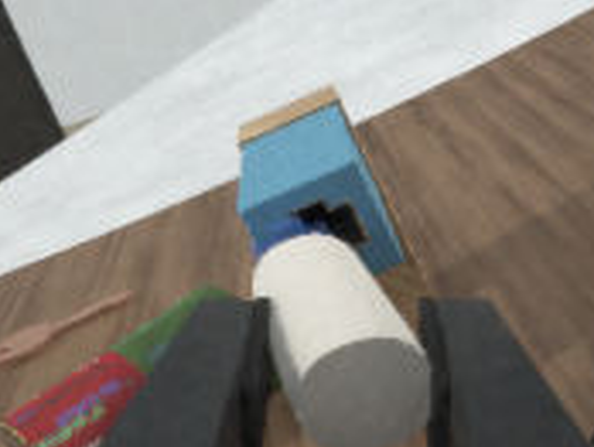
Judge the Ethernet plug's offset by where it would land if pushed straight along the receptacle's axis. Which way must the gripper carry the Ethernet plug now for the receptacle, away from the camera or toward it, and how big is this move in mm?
Toward the camera, 1.4 mm.

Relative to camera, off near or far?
Far

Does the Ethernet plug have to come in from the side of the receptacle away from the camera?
Yes

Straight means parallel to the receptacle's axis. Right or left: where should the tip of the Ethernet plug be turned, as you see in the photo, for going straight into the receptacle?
right

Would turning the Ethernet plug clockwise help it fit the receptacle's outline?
No.

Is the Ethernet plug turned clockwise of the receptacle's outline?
Yes.

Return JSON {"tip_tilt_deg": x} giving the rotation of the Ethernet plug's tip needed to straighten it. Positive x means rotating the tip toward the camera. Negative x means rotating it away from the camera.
{"tip_tilt_deg": 2.8}

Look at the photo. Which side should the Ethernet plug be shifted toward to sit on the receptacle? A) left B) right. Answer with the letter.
B
